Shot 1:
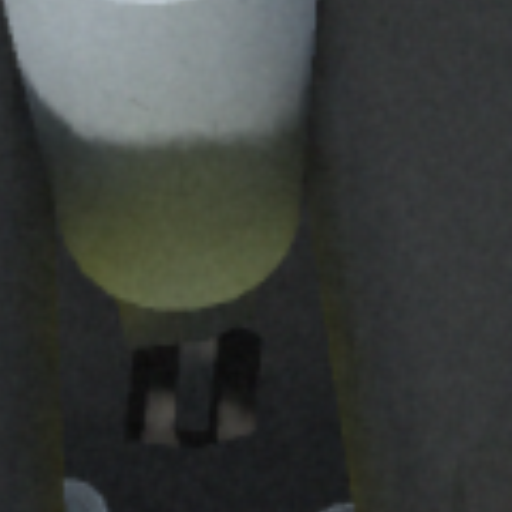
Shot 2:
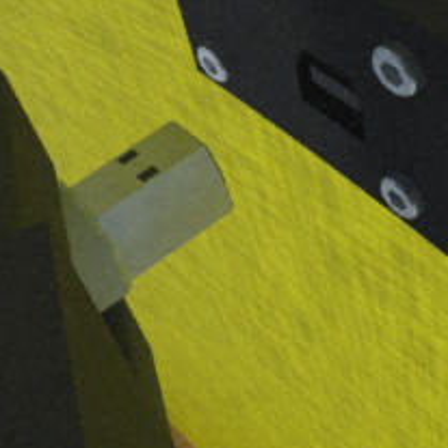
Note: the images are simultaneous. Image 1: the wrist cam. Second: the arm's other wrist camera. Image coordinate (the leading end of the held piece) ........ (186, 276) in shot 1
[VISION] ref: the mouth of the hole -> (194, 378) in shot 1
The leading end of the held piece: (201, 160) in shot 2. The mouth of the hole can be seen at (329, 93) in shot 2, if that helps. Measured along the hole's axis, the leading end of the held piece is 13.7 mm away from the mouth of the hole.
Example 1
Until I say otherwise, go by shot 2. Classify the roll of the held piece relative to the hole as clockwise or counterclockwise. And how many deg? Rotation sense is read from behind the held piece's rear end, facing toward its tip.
counterclockwise, 11 deg

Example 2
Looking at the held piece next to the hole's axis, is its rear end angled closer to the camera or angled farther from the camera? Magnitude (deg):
farther, 2 deg
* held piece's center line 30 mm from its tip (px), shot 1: (165, 39)

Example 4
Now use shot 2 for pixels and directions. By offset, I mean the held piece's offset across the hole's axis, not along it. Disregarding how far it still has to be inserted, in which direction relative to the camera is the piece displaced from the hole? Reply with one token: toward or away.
away

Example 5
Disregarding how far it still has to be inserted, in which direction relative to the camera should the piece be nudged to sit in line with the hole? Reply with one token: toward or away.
toward
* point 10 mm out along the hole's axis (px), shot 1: (184, 342)
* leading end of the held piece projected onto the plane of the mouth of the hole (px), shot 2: (307, 78)
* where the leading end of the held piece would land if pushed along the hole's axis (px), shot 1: (199, 332)

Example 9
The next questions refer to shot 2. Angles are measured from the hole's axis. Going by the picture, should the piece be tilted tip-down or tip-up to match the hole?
tip-up

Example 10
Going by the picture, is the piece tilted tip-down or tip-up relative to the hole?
tip-down
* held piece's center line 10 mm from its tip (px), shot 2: (112, 220)
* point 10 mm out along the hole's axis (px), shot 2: (252, 153)
